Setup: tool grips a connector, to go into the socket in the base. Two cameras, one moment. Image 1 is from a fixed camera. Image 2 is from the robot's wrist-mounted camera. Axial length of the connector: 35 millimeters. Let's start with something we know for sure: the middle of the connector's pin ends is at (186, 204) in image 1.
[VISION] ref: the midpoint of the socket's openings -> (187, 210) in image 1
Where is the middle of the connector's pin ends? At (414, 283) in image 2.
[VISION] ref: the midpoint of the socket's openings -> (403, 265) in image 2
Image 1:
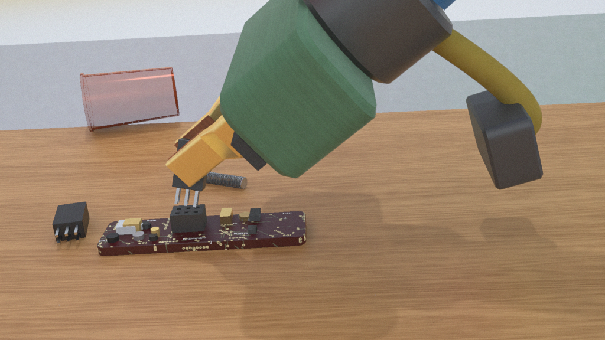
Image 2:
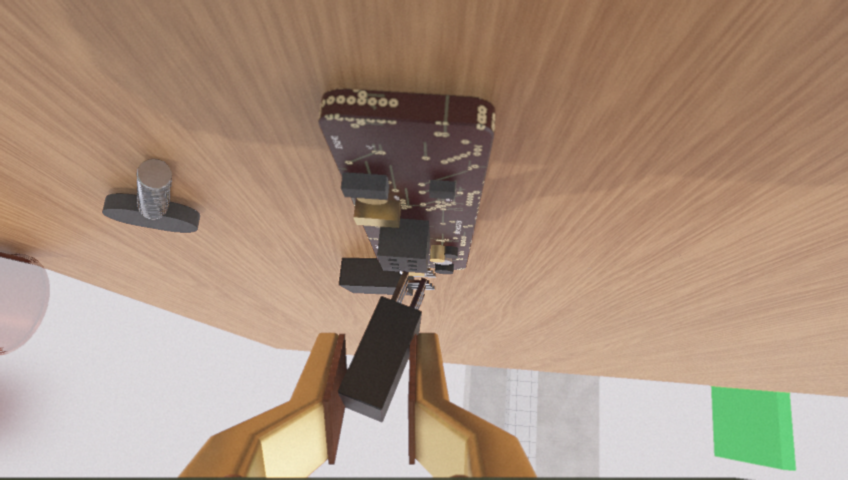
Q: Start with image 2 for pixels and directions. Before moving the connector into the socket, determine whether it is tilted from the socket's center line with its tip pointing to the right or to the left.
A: right

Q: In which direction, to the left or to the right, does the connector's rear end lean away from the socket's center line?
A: left

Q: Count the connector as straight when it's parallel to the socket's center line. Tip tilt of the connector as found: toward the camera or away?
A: As found, the tip is tilted 12° away from the camera.

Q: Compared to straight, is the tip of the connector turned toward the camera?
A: No
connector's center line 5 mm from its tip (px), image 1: (187, 195)
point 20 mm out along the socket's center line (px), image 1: (182, 176)
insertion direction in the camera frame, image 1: [0.06, 0.92, 0.39]
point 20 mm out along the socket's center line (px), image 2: (396, 339)
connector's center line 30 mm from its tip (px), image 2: (369, 387)
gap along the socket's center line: 4.9 mm
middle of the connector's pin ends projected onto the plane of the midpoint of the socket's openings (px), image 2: (416, 265)
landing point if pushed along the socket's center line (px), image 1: (187, 212)
